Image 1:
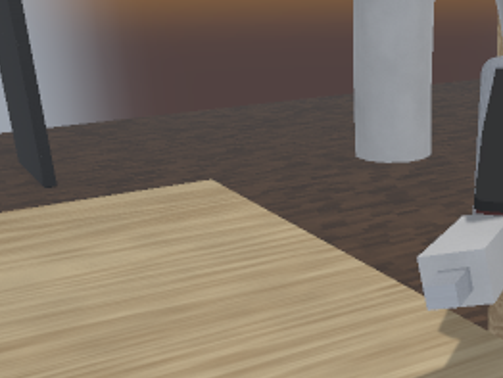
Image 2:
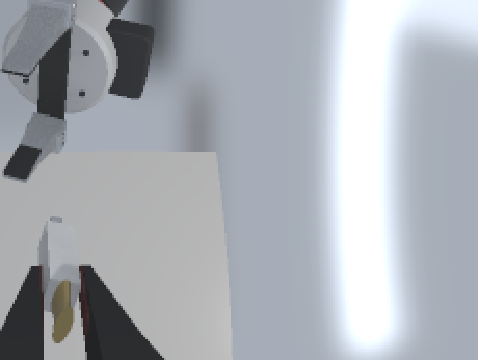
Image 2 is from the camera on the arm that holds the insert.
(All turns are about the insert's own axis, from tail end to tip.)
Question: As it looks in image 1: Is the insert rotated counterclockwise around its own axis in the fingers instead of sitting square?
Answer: yes
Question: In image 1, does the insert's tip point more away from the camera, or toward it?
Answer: toward
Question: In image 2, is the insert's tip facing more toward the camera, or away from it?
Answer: away
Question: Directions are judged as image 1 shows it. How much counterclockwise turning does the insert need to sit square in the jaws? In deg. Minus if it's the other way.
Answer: -14
